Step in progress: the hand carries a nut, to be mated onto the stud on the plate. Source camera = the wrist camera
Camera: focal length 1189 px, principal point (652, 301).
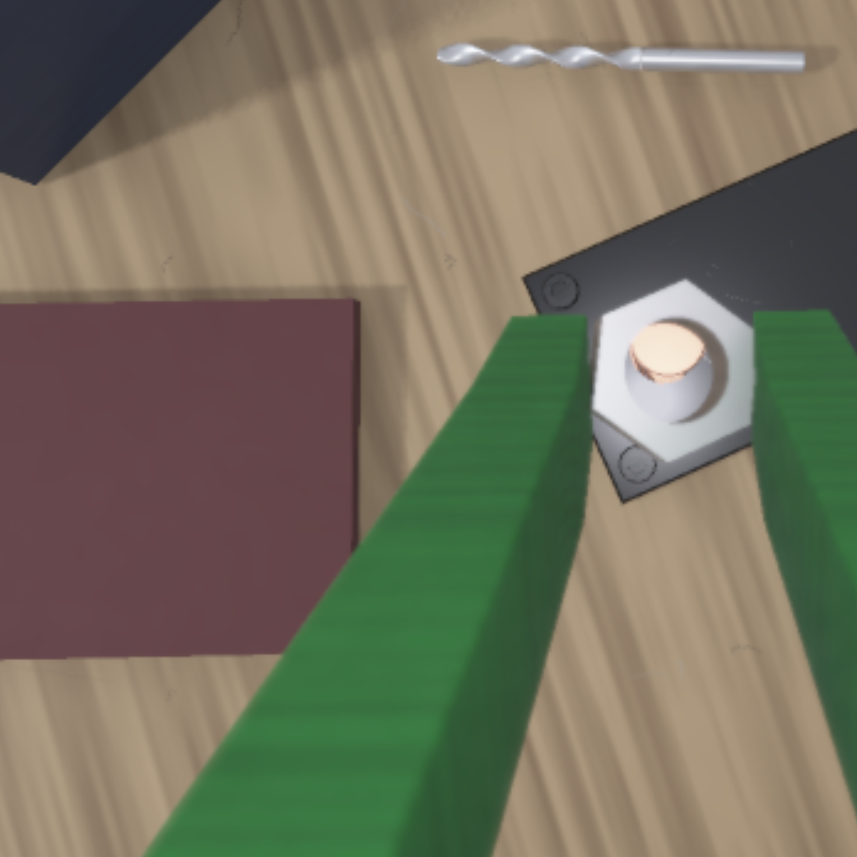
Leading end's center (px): (663, 373)
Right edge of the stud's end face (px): (706, 338)
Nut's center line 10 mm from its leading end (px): (676, 370)
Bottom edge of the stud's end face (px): (668, 376)
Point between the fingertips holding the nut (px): (671, 380)
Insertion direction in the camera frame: [-0.01, 0.10, 1.00]
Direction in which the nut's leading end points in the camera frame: [-0.15, 0.09, 0.98]
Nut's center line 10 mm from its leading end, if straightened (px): (665, 370)
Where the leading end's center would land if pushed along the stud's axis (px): (660, 379)
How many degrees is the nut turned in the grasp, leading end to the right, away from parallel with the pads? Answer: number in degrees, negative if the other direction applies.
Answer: -9
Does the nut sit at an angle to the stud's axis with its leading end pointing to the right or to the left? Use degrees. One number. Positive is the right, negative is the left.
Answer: -8
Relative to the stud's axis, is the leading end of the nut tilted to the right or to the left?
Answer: Left
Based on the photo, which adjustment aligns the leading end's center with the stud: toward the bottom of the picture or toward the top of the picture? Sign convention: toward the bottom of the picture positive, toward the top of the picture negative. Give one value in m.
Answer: -0.0061
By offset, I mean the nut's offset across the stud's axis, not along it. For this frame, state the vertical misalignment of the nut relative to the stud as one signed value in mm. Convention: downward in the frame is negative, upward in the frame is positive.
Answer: -6.1 mm
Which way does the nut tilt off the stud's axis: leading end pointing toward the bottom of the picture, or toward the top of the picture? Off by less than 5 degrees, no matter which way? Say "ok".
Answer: ok
